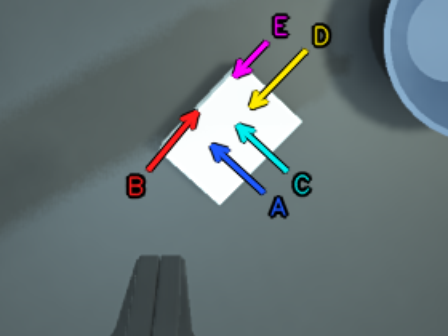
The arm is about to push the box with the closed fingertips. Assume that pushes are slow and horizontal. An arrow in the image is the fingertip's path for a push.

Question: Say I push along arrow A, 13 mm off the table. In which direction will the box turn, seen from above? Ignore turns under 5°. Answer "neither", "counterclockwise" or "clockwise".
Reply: clockwise
